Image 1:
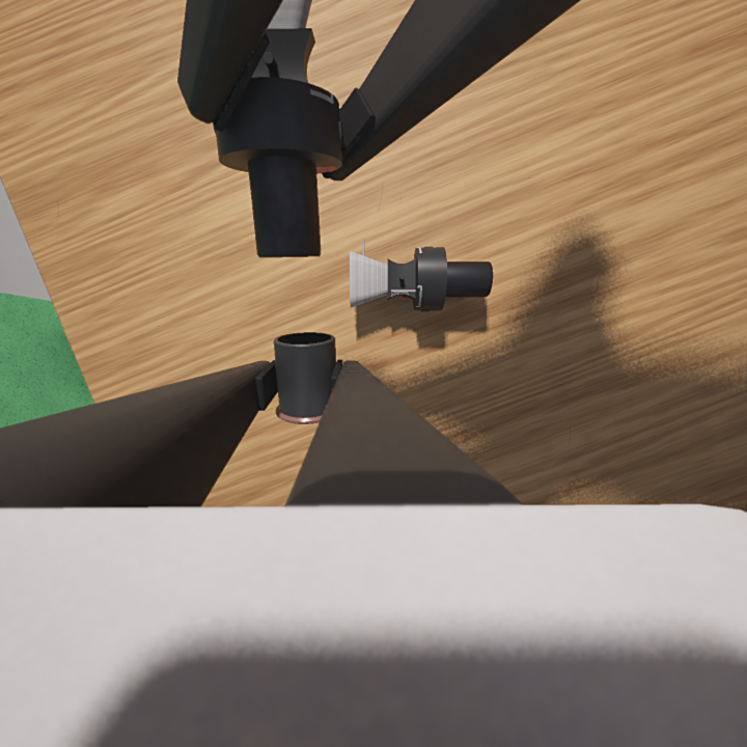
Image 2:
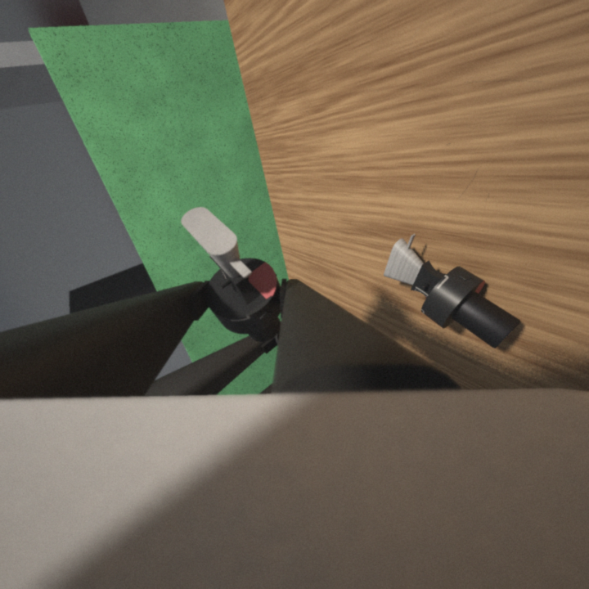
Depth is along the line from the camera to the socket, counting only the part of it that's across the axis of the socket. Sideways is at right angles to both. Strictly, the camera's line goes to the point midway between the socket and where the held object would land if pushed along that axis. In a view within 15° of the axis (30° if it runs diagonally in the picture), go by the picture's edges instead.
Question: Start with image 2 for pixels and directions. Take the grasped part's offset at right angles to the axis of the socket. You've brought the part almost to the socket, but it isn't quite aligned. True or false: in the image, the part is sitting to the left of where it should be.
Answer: True
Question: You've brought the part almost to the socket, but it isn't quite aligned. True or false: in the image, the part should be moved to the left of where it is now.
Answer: False
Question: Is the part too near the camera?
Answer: Yes
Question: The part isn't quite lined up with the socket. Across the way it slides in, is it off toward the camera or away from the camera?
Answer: toward
